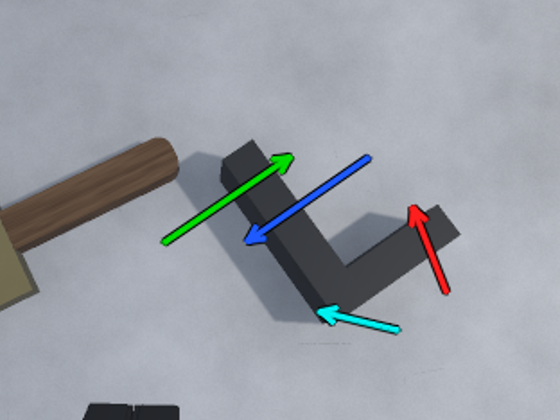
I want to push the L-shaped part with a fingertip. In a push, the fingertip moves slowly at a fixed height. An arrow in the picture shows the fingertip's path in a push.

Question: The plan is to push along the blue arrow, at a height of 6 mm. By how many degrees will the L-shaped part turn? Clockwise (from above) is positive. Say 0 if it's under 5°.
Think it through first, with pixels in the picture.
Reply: The push goes from (367, 158) to (248, 240).
In the picture, it goes mostly left.
The center of mass is at (325, 243). Projected to the push's height, it's at (321, 246).
The push's line passes above the center of mass.
Pushing left, above the center of mass, turns it counterclockwise.
Answer: -22
